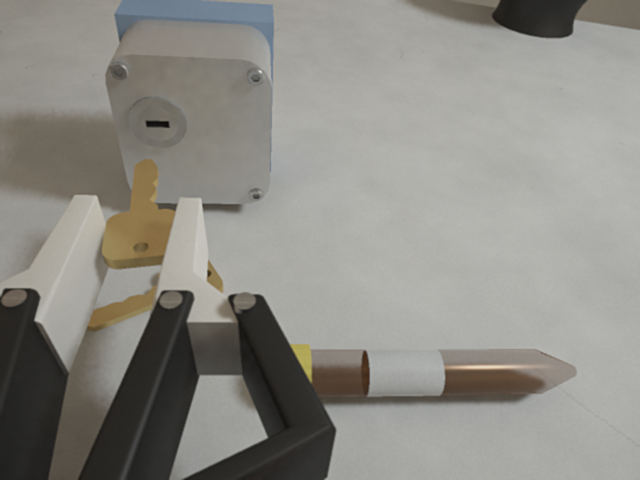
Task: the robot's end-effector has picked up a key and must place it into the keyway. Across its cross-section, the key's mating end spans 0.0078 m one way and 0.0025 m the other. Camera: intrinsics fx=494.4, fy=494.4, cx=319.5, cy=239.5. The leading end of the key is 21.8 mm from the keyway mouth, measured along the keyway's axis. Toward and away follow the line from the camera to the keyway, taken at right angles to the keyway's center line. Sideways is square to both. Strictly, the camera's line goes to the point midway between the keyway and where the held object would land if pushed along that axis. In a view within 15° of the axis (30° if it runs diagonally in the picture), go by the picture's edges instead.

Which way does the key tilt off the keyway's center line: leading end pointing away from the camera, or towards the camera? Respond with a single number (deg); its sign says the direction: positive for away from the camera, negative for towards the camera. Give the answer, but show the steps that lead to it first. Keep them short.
Leading end at [148, 162]
30 mm back along its center line: [144, 219]
If it were straight, that would be at [131, 223]
The difference has a component of 5.6 px towards the camera
At about 2.57 px/mm, that's 5.6 / 2.57 = 2.2 mm
Its tail end leans asin(2.2 / 30) = 4° that way, so its leading end points away from the camera
Answer: 4
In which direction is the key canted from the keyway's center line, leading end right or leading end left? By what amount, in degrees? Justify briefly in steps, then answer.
Leading end at [148, 162]
30 mm back along its center line: [144, 219]
If it were straight, that would be at [131, 223]
The difference has a component of 11.4 px right
At about 3.75 px/mm, that's 11.4 / 3.75 = 3.0 mm
Its tail end leans asin(3.0 / 30) = 6° that way, so its leading end points left
Answer: Left, 6 degrees
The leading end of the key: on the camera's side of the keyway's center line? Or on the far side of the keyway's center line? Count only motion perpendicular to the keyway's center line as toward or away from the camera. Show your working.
Leading end at [148, 162], keyway at [157, 124]
Gap along the axis ≈ 21.8 mm
Pushed straight in, it lands at [158, 127]
Its miss has a component of 2.8 px away from the camera
Scale that way ≈ 2.37 px/mm
Offset = 2.8 / 2.37 = 1.2 mm
Answer: Far side
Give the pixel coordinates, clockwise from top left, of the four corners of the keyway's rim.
[145, 120], [168, 120], [169, 127], [146, 127]
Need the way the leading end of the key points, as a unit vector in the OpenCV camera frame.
[-0.21, -0.66, 0.72]
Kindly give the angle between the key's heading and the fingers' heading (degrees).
10 degrees
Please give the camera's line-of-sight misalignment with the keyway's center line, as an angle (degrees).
33 degrees
